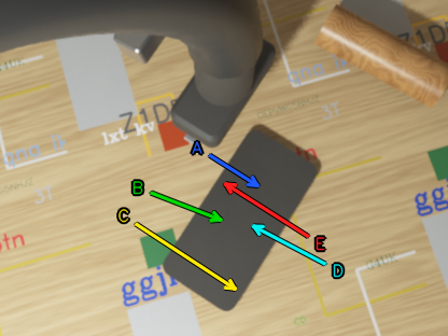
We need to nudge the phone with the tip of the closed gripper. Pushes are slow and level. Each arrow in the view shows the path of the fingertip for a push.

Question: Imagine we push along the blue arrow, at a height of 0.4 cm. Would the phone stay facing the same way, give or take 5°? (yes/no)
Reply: no
